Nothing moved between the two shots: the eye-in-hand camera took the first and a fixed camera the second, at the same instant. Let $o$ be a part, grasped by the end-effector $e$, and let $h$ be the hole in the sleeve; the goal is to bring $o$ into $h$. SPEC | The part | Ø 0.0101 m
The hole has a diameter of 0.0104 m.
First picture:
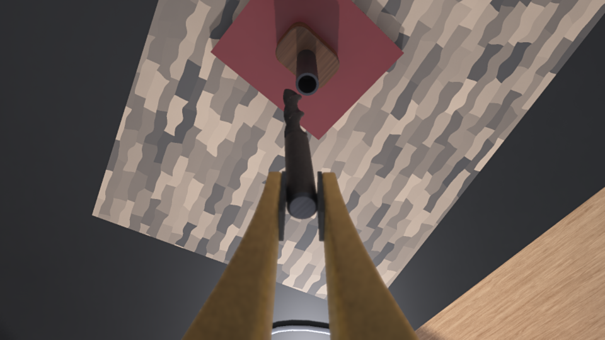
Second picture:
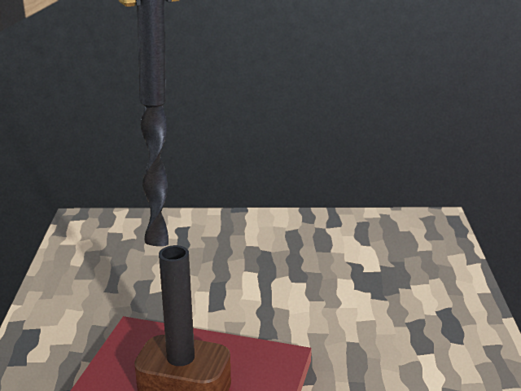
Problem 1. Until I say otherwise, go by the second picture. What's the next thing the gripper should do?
Swing the part's rear end 3° left, pivoting on its leading end. Shift the part 7.0 mm right and 5.4 mm away from the camera. Then push it straight in.

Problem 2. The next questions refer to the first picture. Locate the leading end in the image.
[292, 94]

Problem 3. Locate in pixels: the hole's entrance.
[307, 84]

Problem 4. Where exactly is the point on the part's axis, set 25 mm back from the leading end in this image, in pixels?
[293, 110]

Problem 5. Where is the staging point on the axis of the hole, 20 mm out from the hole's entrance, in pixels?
[307, 96]

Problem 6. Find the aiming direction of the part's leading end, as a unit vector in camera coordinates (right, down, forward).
[-0.06, -0.48, 0.88]

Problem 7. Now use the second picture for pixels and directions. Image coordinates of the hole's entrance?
[173, 253]

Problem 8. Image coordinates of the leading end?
[156, 243]

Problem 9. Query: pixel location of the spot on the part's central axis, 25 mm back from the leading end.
[155, 189]

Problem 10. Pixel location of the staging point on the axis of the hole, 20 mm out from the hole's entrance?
[171, 212]

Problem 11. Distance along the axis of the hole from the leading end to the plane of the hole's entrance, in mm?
8.8 mm

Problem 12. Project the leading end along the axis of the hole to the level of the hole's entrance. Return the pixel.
[157, 261]

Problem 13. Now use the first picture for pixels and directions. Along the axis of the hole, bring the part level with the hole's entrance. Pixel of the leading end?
[292, 89]

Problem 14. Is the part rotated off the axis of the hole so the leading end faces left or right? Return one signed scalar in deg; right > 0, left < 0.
-3

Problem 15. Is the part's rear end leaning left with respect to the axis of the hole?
no
